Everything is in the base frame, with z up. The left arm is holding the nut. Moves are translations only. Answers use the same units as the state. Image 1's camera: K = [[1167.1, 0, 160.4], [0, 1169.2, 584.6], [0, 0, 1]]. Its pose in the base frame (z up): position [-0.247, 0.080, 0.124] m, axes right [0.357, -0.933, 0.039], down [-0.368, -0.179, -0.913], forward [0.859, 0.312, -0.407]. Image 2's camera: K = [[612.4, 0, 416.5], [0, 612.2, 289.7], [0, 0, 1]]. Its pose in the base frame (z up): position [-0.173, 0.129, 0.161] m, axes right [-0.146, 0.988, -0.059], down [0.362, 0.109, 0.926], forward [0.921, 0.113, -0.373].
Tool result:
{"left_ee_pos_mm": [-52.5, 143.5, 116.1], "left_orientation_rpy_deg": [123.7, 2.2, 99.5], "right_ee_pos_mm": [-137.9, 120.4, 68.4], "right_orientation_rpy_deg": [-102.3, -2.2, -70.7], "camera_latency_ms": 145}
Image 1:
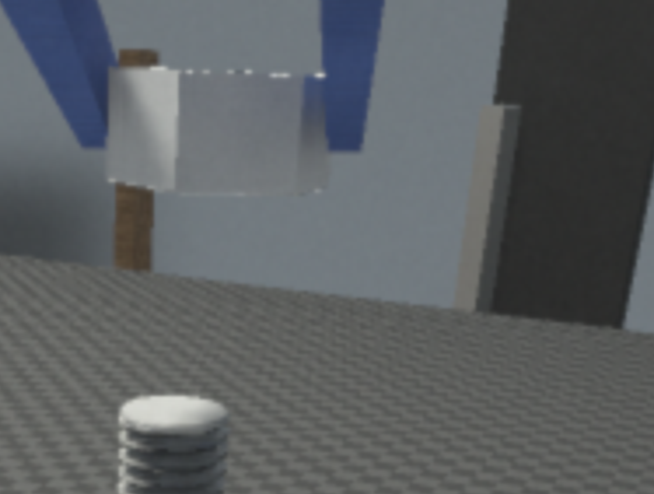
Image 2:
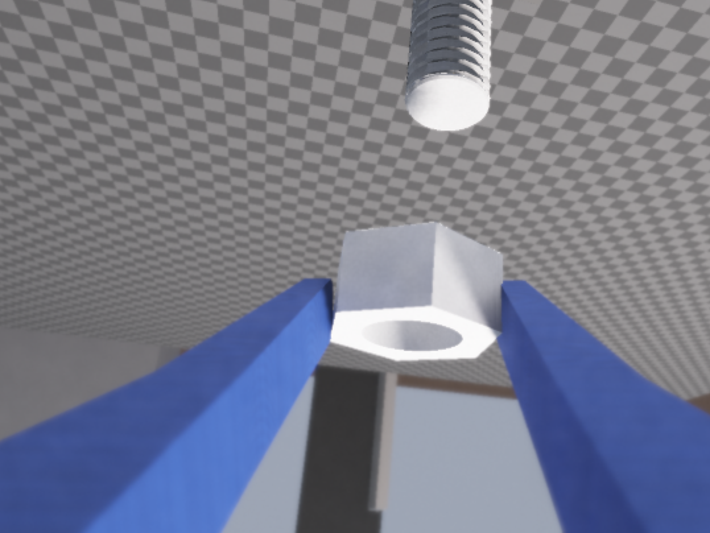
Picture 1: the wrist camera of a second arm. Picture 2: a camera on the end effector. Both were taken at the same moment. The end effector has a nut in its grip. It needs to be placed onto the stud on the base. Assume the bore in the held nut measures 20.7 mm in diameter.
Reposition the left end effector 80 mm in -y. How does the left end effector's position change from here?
[0.0, -80.0, 0.0]
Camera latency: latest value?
145 ms
